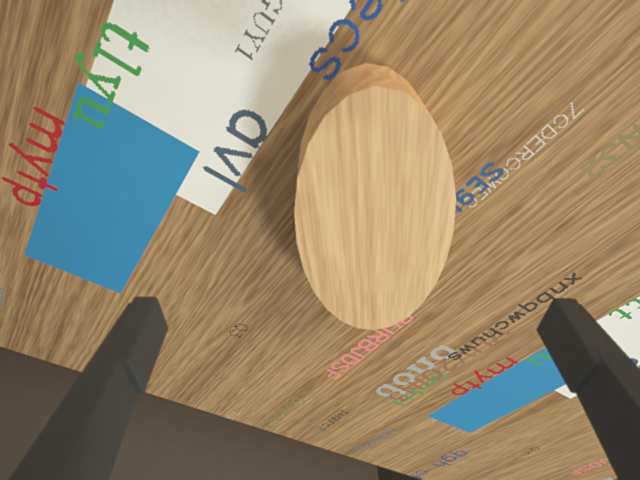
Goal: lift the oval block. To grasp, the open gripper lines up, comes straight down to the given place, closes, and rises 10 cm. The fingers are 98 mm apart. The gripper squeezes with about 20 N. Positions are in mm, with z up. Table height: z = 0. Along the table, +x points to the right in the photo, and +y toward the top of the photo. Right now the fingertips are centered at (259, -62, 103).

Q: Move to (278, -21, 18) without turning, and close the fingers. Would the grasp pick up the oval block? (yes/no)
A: no

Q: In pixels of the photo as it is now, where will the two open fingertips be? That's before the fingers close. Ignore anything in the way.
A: (260, 57) and (528, 59)
